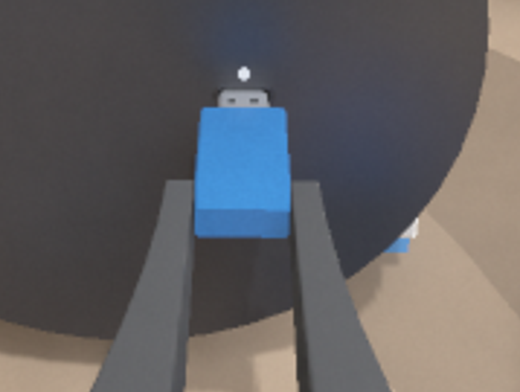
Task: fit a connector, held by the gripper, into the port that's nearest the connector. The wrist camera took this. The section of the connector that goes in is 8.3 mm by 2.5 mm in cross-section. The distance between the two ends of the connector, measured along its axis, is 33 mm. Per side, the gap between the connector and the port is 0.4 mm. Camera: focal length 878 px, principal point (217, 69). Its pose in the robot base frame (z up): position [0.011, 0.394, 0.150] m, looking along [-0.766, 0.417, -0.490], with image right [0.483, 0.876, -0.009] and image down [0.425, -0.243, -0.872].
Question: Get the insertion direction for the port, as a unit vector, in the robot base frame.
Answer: [-0.86, 0.51, 0.00]

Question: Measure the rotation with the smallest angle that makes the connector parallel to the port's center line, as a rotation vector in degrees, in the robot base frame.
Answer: [0, 0, 0]

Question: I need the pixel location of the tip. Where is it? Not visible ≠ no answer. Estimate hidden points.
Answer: (243, 97)

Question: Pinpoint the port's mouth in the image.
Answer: (243, 96)

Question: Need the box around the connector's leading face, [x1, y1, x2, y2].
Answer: [218, 90, 267, 103]

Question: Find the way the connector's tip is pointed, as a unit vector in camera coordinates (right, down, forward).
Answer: [0.03, -0.49, 0.87]

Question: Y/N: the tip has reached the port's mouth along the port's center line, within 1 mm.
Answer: Yes

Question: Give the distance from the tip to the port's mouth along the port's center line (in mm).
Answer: 0.2

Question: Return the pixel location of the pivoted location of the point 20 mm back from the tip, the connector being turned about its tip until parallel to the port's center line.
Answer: (242, 166)

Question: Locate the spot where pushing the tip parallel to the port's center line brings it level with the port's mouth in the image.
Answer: (243, 96)

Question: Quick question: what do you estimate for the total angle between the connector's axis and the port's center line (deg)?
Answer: 0
